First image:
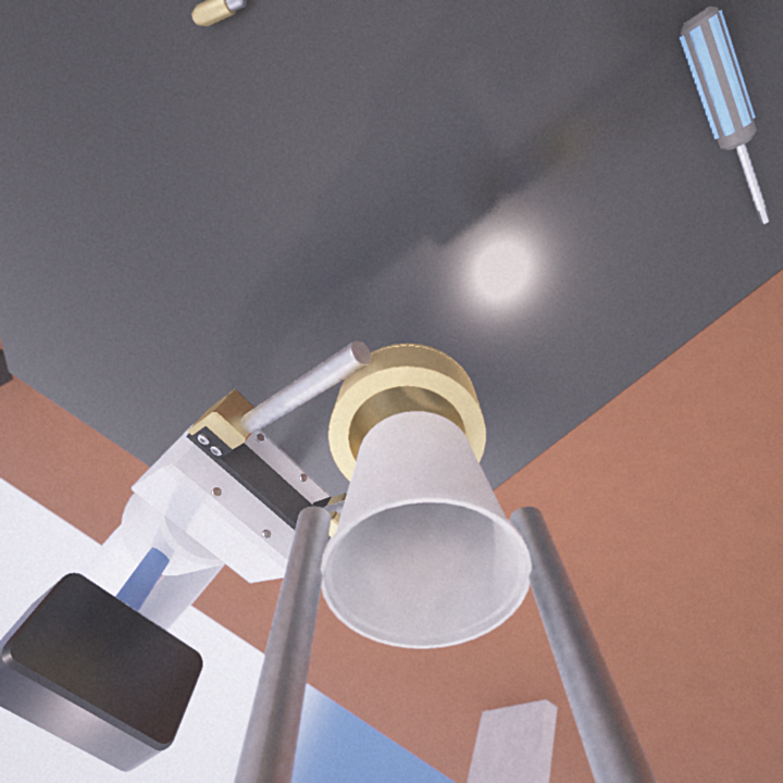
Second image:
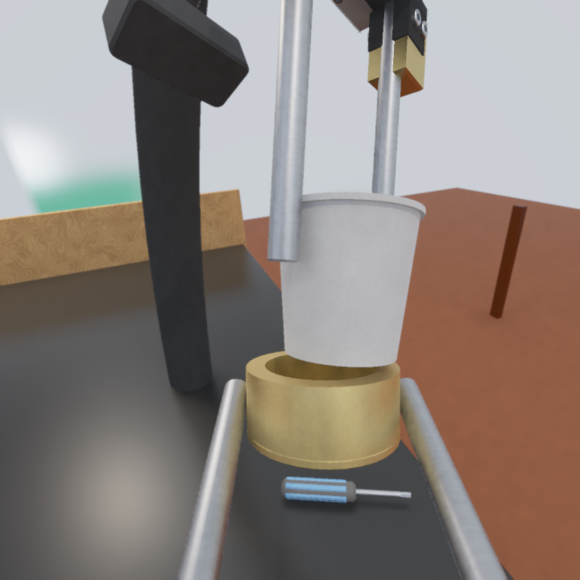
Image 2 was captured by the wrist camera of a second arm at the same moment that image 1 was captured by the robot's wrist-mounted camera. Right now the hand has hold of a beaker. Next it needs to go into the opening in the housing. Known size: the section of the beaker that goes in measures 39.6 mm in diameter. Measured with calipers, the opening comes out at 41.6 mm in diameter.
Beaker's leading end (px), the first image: [414, 460]
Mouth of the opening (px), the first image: [406, 439]
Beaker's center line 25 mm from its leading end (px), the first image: [419, 509]
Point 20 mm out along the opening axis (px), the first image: [406, 472]
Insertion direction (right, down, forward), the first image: [0.03, -0.42, 0.91]
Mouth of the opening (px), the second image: [321, 364]
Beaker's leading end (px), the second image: [339, 353]
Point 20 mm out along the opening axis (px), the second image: [321, 309]
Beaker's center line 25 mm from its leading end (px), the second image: [343, 284]
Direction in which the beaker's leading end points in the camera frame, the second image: [-0.05, 1.00, 0.02]
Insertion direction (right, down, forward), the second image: [0.01, 1.00, 0.03]
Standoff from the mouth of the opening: 4 mm
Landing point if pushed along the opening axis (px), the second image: [339, 364]
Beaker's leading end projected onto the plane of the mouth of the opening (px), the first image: [414, 454]
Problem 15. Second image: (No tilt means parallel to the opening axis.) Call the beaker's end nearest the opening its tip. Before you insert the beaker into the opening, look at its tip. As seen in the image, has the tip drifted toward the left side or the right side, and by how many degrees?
The left side, 3 degrees
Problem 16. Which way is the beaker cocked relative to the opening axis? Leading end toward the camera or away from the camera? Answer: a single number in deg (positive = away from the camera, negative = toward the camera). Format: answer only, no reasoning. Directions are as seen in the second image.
-1
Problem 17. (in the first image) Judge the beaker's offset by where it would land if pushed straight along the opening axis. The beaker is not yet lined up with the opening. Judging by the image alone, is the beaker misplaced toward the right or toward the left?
Toward the right
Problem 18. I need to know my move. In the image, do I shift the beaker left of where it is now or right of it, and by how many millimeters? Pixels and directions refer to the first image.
Left of it, 3 mm
